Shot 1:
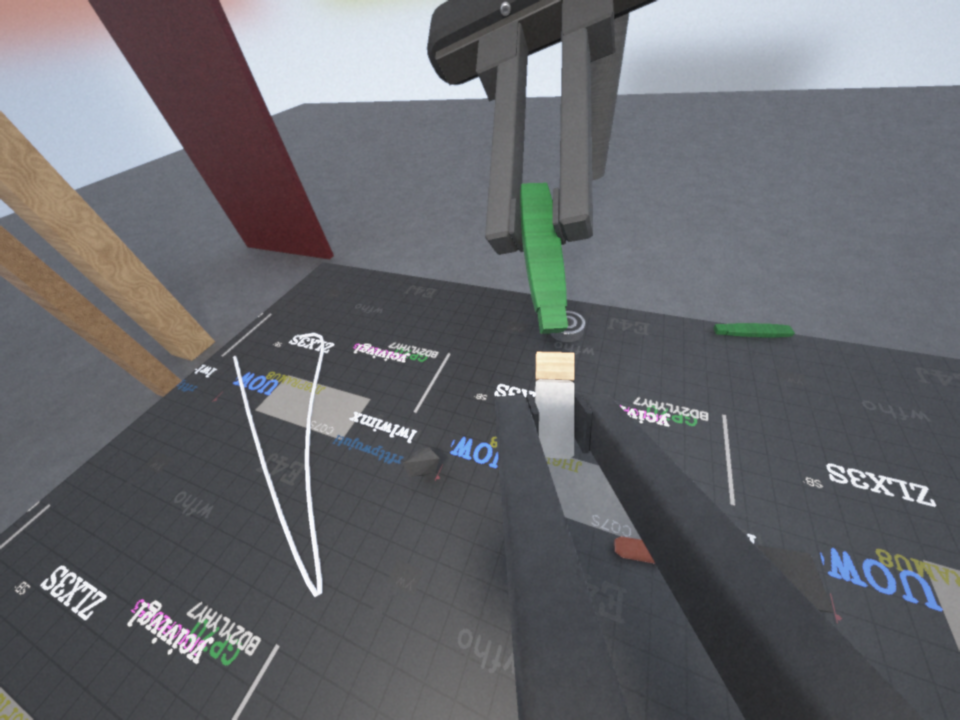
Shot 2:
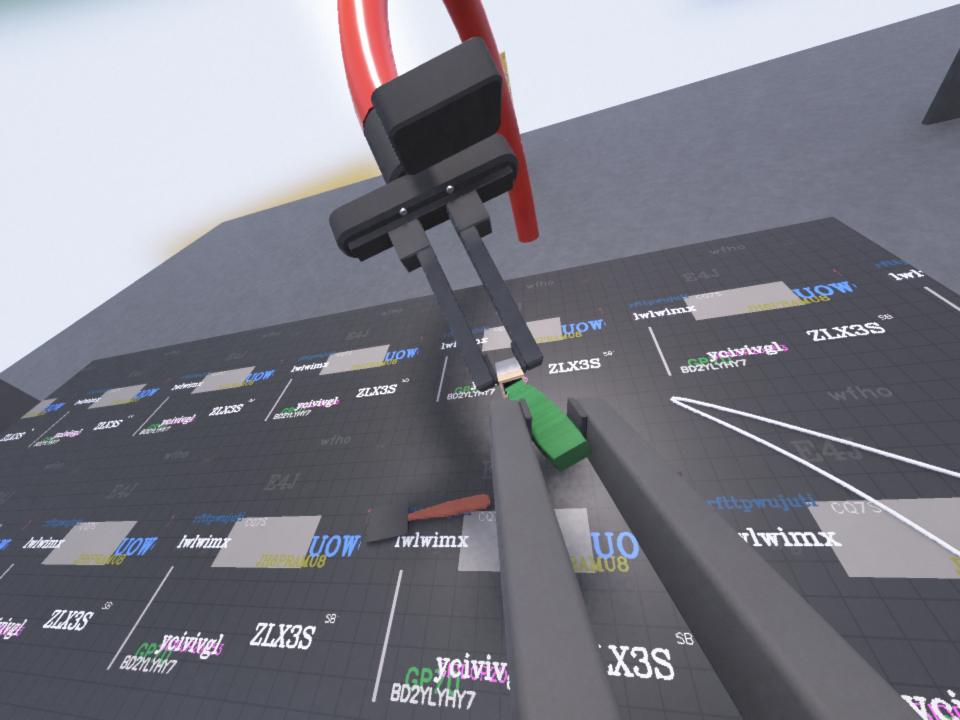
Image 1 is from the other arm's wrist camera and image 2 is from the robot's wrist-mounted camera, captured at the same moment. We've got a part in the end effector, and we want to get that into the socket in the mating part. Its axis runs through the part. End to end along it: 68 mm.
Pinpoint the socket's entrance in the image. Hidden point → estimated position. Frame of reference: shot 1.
[554, 356]
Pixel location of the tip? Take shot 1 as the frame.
[553, 330]
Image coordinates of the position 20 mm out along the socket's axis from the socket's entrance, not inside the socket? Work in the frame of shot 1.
[555, 308]
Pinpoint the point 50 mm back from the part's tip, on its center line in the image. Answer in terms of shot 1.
[538, 221]
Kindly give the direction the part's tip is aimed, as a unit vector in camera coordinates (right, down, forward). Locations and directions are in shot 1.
[0.07, 0.96, -0.28]
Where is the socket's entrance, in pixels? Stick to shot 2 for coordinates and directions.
[513, 386]
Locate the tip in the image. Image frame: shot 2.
[515, 388]
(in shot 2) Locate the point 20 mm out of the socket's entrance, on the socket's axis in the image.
[518, 400]
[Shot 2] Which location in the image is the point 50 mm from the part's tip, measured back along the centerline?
[551, 431]
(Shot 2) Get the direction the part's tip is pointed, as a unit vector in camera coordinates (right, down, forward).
[-0.15, -0.22, 0.96]
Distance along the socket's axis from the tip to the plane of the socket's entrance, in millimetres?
9.7 mm
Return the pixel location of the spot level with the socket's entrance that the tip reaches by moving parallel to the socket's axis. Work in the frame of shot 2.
[513, 382]
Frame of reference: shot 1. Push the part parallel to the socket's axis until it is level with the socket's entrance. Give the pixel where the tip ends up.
[553, 354]
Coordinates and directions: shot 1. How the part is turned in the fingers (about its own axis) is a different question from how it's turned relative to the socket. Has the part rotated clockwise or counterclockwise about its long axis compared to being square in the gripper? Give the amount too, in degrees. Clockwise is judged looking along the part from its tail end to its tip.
counterclockwise, 27°
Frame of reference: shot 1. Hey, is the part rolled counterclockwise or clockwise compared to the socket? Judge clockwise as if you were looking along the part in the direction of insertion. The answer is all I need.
counterclockwise
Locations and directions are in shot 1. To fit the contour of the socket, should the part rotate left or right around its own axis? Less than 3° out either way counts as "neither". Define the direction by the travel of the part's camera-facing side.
left
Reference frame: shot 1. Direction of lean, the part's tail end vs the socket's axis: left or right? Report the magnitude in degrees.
left, 8°
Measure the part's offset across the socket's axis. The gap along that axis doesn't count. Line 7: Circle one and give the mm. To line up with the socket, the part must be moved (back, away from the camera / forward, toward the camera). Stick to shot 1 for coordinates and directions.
Back, away from the camera, 1.9 mm
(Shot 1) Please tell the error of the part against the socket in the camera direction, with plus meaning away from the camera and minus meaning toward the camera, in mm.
-1.9 mm
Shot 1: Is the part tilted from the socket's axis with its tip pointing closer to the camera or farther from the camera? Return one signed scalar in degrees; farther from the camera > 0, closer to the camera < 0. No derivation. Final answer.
0
